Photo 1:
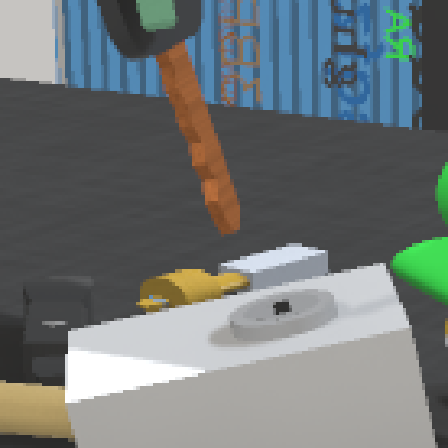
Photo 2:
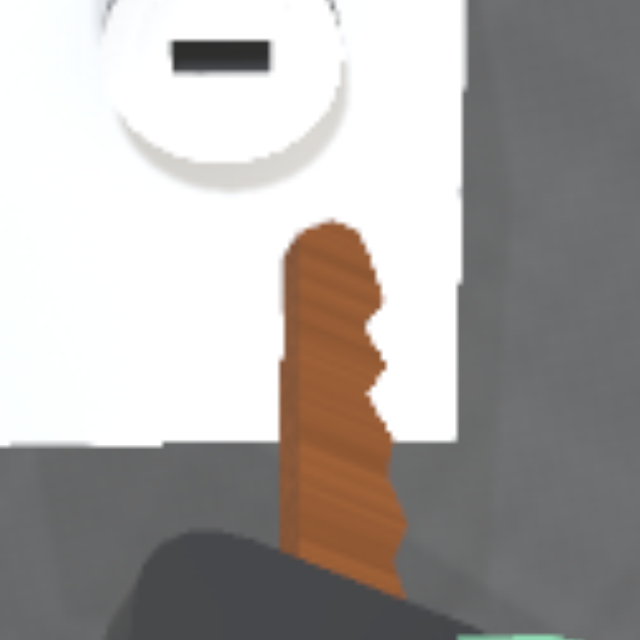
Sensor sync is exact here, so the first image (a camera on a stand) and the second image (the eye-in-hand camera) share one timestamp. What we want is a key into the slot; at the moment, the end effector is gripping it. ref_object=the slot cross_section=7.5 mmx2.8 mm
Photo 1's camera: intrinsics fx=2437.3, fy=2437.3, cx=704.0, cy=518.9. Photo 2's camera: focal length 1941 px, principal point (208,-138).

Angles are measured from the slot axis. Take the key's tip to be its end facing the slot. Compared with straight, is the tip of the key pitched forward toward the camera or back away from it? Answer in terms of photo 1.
The tip is pitched forward toward the camera.
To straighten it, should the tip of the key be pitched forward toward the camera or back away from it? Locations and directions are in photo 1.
The tip should be pitched back away from the camera.
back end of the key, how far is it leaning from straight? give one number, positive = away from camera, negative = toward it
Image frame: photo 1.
+2°
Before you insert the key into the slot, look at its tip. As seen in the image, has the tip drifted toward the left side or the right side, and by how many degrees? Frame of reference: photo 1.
The right side, 5 degrees
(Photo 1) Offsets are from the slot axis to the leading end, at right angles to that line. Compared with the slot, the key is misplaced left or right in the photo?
Left
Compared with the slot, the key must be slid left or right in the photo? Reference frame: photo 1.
Right
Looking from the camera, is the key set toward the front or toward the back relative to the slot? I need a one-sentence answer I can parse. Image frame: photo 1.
It is set toward the front.
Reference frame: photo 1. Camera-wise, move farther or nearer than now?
Farther
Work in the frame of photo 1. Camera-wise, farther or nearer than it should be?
Nearer
